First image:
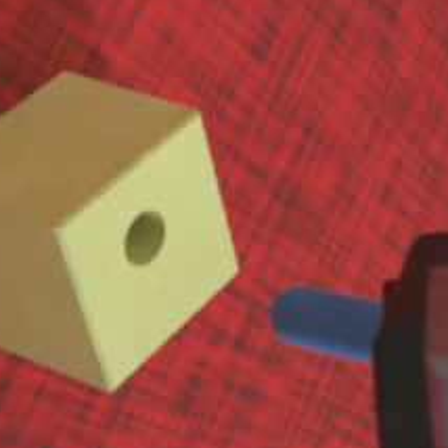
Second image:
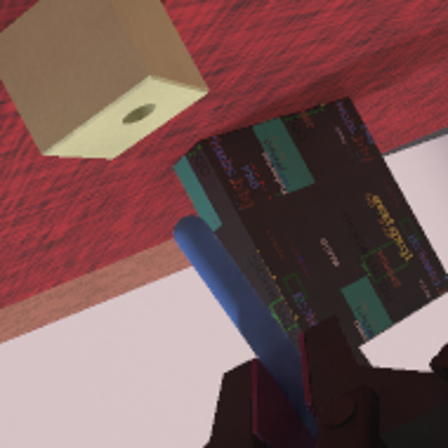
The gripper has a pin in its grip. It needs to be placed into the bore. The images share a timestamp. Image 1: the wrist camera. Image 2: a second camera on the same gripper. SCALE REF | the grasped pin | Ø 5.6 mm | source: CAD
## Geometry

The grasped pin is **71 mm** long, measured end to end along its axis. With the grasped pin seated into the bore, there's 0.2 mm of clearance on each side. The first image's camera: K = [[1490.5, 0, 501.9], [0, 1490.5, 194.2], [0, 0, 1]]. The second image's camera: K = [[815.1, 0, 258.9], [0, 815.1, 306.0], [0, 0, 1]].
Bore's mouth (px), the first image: (145, 238)
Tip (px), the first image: (277, 310)
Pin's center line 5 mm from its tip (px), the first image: (319, 319)
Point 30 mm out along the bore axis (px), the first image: (395, 325)
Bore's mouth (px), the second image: (139, 113)
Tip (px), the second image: (181, 218)
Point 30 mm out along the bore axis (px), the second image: (231, 284)
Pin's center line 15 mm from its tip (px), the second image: (238, 299)
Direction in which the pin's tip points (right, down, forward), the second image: [-0.58, -0.81, 0.06]
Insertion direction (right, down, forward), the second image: [-0.48, -0.88, 0.03]
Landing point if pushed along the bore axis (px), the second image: (127, 117)
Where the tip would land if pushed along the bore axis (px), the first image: (135, 259)

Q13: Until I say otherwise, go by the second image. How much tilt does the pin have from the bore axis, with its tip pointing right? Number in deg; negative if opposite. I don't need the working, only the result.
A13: -7

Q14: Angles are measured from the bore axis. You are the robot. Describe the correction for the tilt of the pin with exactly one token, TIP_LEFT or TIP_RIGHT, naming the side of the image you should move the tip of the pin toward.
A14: TIP_RIGHT

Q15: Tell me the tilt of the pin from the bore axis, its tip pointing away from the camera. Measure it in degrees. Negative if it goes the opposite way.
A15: 1

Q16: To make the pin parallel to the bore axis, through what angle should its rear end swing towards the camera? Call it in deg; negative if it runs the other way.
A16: -1

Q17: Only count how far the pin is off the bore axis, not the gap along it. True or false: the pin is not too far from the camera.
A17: True

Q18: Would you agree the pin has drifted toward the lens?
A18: Yes

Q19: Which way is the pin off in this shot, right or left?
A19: It's off to the left.

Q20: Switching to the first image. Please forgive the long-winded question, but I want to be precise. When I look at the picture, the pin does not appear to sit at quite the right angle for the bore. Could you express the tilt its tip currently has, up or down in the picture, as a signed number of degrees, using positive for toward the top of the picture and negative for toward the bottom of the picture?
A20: -6°

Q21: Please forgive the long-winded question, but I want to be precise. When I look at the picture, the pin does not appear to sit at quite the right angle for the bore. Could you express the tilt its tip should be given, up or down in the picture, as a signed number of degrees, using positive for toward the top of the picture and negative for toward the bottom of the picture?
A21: +6°
